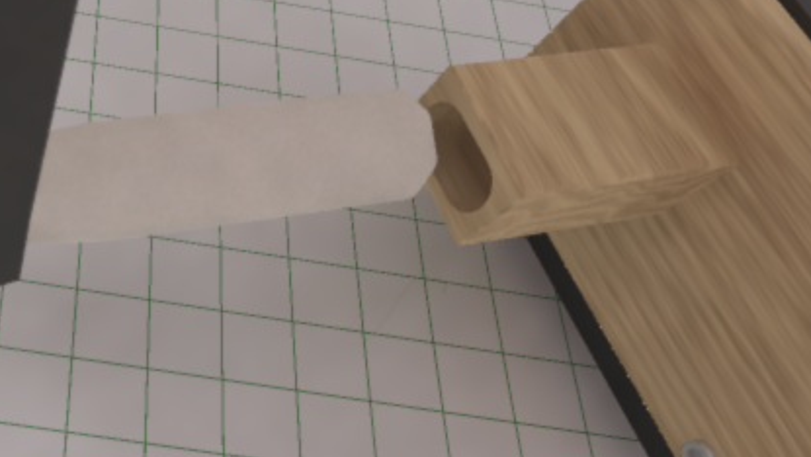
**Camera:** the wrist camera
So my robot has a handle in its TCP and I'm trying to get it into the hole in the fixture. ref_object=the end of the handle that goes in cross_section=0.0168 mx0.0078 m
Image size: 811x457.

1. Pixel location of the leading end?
(422, 141)

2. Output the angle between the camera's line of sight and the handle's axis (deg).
50

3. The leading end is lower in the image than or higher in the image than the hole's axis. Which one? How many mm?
3.1 mm higher

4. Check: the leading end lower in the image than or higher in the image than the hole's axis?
higher

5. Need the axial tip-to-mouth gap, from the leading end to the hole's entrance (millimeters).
9.6

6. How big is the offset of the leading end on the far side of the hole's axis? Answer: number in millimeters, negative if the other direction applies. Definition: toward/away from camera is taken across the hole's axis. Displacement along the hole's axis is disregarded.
-5.0

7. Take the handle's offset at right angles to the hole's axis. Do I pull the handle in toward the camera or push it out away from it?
Push it out away from the camera, 5.0 mm.

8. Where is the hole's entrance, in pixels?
(453, 157)

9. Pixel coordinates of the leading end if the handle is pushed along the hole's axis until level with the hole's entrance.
(476, 134)

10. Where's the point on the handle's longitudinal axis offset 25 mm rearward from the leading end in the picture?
(274, 159)

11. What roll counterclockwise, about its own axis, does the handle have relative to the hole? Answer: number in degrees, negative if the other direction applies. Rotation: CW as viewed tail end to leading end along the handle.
-24

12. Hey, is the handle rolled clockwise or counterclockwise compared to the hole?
clockwise

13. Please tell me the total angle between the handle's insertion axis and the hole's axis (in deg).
1
